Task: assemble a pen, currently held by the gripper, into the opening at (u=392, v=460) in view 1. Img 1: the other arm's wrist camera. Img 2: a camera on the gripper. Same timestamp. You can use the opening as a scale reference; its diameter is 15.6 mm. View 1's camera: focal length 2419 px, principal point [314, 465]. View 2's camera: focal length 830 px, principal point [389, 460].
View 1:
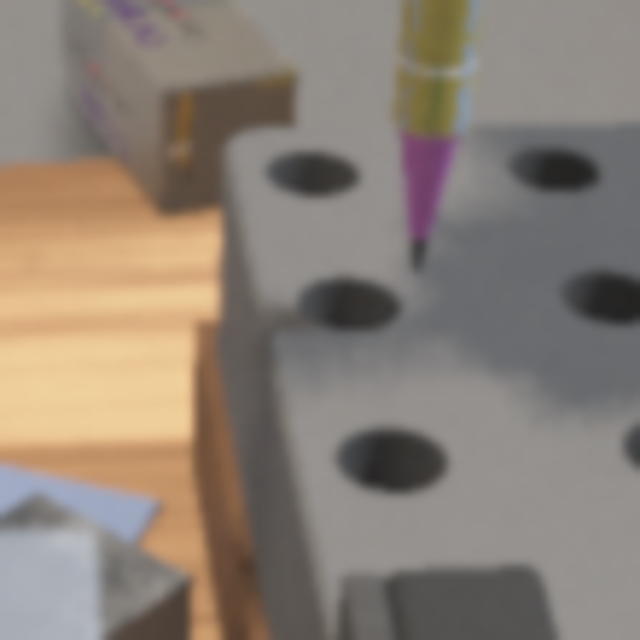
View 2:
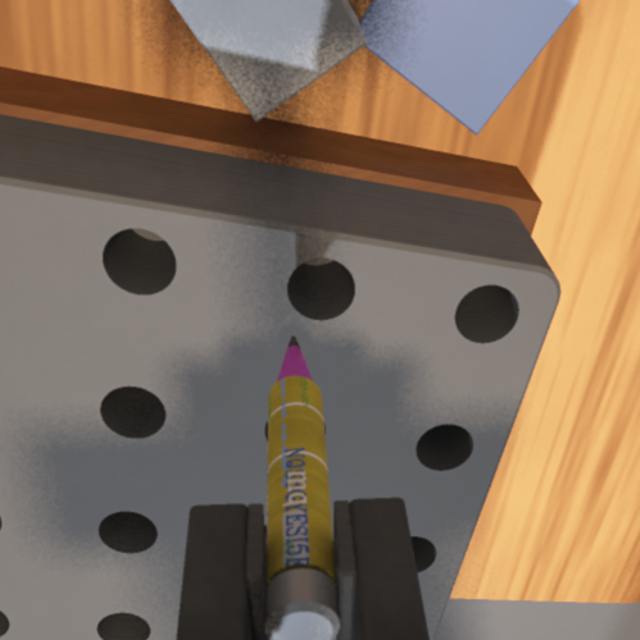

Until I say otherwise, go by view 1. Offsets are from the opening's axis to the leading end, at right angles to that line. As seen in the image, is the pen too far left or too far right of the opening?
Too far right
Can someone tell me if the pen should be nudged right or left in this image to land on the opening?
It should be nudged left.
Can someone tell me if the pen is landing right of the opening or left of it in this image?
It's landing right of it.
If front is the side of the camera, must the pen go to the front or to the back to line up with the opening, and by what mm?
To the front, 35.6 mm.
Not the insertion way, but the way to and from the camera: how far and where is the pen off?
35.6 mm too far from the camera
